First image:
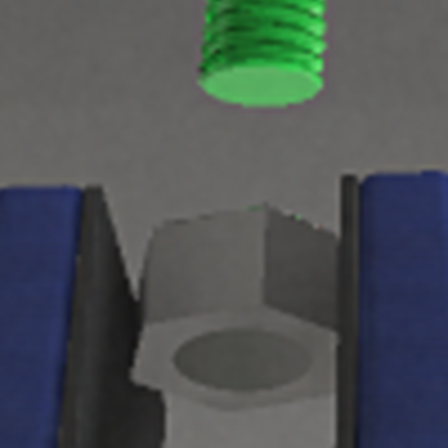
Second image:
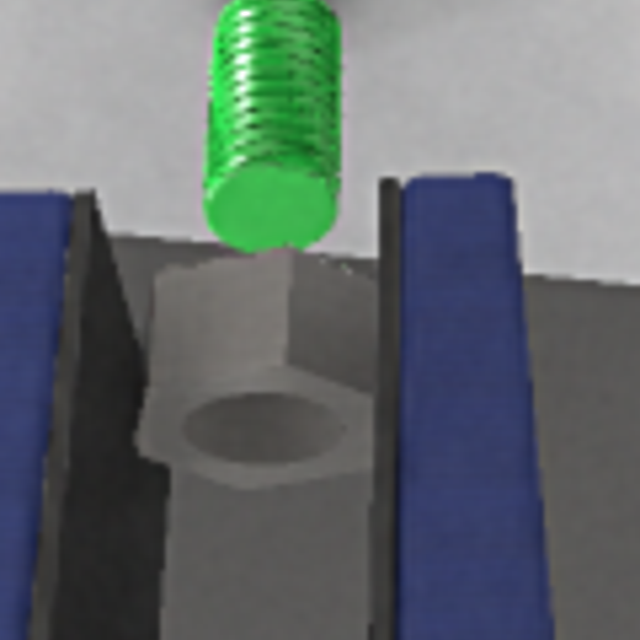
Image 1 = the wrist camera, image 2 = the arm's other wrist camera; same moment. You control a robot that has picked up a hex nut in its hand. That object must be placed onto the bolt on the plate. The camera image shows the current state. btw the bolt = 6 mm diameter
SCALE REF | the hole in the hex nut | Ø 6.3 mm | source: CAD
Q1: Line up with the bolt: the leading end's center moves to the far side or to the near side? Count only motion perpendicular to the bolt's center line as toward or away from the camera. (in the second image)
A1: Far side
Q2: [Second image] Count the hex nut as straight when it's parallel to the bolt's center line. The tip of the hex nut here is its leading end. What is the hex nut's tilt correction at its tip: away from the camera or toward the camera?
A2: The tip needs 13° away from the camera.
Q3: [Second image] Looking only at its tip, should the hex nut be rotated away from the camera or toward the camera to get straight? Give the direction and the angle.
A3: Away from the camera, 13°
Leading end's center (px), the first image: x=248, y=258
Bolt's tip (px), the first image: x=260, y=86
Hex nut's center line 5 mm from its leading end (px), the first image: x=243, y=358
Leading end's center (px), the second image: x=270, y=308
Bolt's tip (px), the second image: x=271, y=212
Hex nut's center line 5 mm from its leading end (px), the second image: x=264, y=427
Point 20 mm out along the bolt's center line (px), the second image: x=254, y=629
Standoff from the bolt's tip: 7 mm
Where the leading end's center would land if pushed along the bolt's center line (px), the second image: x=275, y=167
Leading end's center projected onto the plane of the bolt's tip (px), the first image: x=257, y=105
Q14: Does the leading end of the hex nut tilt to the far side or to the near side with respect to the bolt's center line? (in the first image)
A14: Far side
